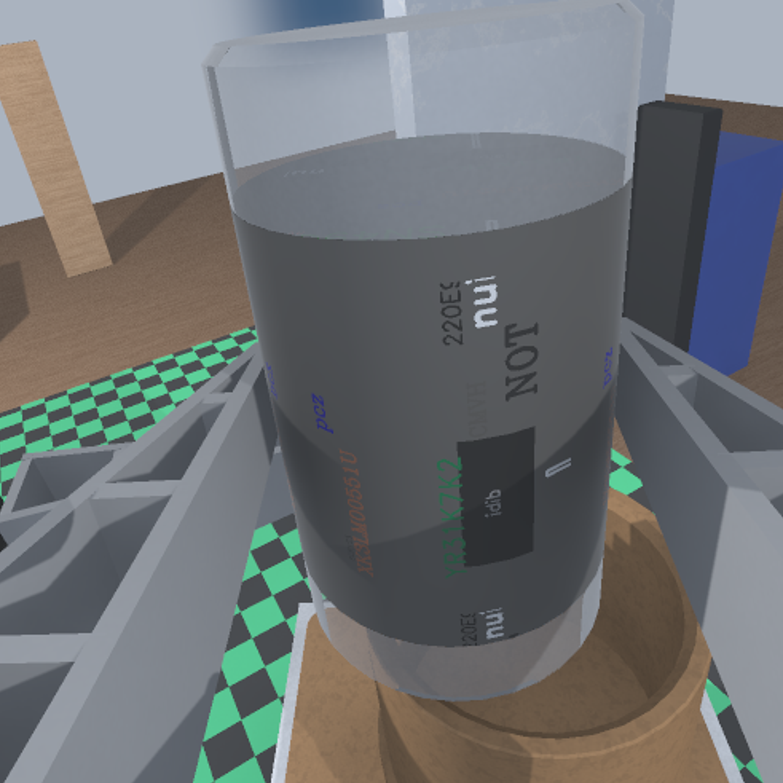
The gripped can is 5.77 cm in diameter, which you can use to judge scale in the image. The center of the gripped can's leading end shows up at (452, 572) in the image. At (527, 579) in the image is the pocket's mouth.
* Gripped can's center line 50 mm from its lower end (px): (438, 362)
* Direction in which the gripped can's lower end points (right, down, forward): [0.10, 0.89, 0.45]
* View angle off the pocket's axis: 39°
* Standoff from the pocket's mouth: 2.7 mm
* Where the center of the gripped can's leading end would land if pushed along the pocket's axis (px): (453, 581)
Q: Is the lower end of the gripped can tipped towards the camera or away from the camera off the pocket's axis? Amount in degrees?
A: Towards, 3°
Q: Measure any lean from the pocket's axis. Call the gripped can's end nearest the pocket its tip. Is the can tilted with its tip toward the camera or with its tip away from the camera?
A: It's tilted 3° with its tip toward the camera.
